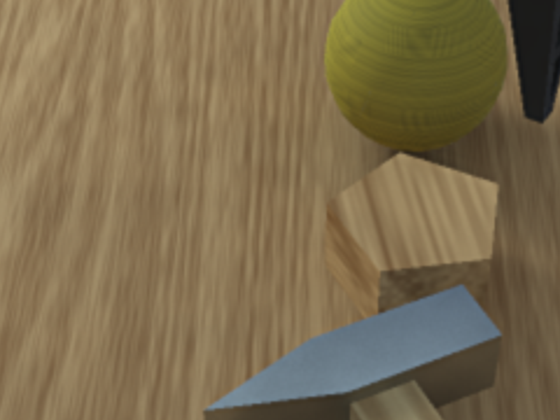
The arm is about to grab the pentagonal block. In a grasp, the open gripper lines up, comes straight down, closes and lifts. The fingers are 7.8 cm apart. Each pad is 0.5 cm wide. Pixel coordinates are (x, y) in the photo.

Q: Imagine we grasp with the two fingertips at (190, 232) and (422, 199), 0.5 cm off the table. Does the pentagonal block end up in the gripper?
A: No
